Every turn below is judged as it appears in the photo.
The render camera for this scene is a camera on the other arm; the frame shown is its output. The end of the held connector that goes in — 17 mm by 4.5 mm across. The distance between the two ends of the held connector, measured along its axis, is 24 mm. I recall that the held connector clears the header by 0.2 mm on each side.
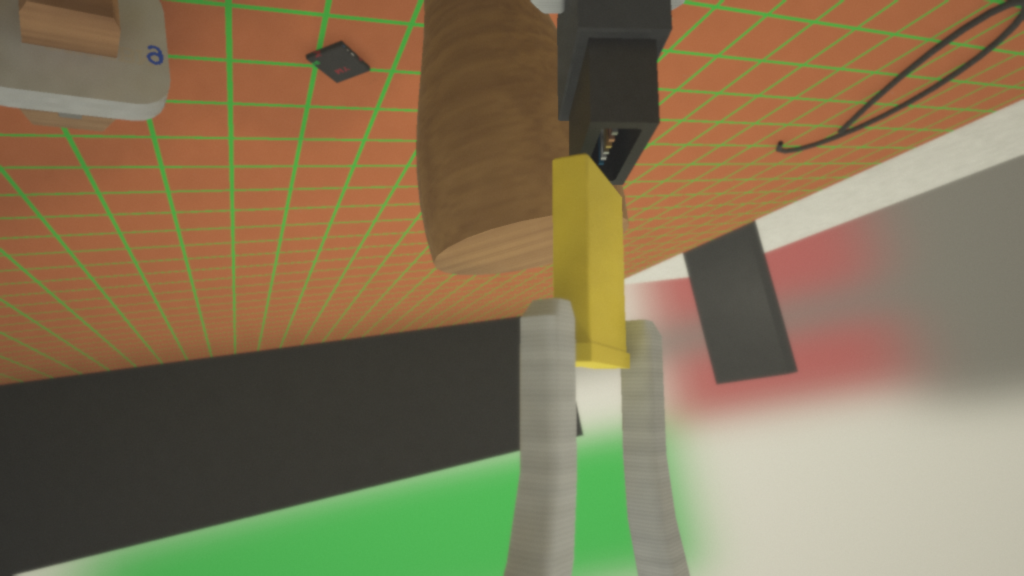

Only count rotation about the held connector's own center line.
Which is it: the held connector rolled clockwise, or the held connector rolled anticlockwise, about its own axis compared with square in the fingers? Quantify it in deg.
Clockwise, 13 deg

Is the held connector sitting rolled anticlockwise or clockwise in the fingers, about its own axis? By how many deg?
Clockwise, 13 deg
